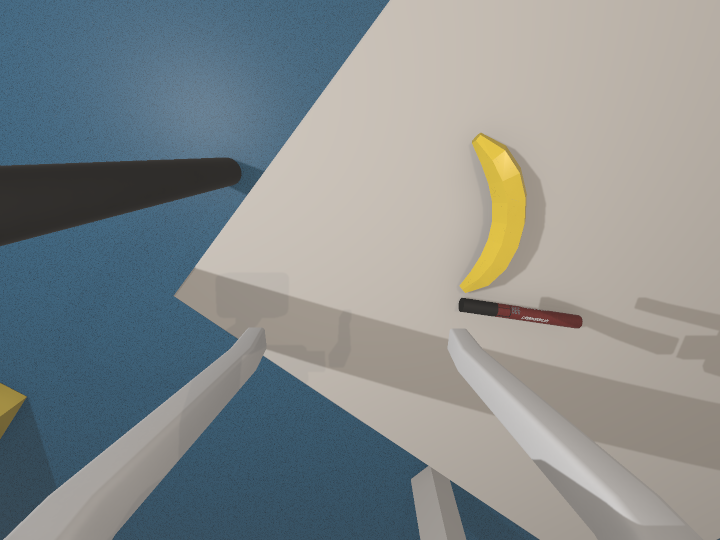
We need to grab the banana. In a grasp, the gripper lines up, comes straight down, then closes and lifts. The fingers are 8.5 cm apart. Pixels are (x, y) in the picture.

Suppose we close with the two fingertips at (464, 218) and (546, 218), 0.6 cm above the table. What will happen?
It's held firmly, and lifts cleanly.
